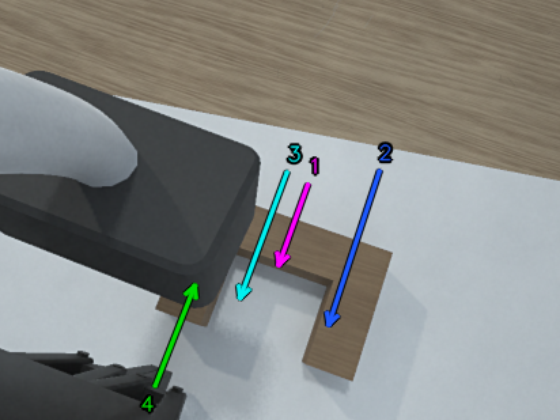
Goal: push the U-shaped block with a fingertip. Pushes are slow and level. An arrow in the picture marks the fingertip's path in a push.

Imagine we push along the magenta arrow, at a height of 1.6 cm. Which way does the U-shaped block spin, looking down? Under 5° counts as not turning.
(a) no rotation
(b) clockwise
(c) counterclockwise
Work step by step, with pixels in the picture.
The push goes from (307, 184) to (278, 264).
In the picture, it goes mostly down.
The center of mass is at (278, 272).
The push's line passes through the center of mass.
Pushing down, through the center of mass, slides it with almost no turn.
Answer: a
